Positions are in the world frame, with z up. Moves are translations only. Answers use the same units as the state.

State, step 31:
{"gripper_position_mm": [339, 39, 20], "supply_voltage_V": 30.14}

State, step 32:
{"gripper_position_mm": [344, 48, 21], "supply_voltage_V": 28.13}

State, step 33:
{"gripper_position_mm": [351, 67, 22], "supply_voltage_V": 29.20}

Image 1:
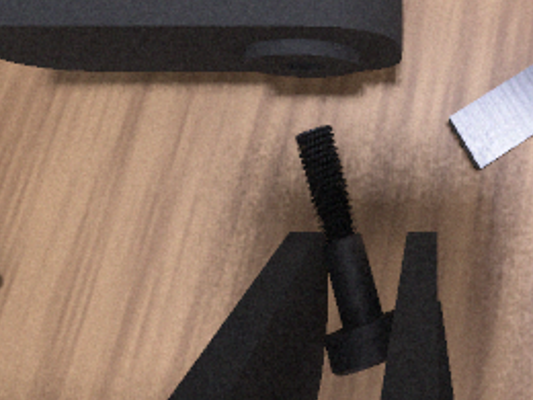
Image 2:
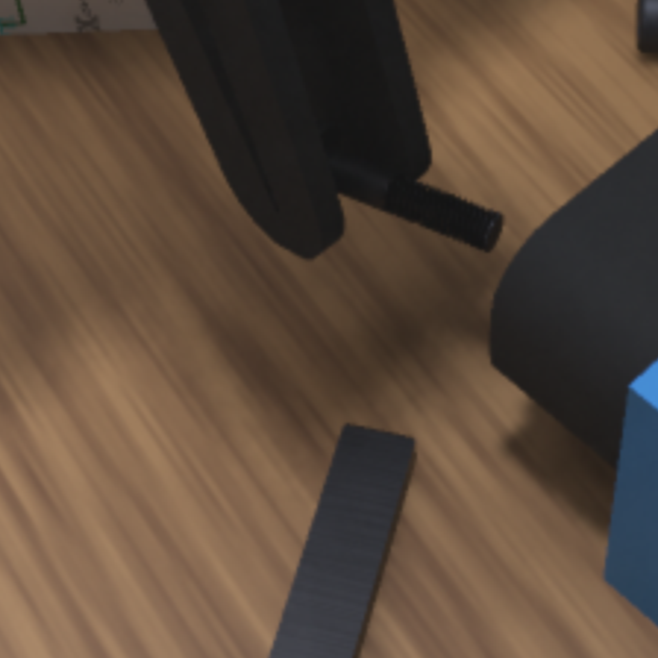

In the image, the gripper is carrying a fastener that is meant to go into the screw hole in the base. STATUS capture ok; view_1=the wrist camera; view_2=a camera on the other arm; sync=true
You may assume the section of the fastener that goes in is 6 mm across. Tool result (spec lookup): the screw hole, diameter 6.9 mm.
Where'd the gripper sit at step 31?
[339, 39, 20]
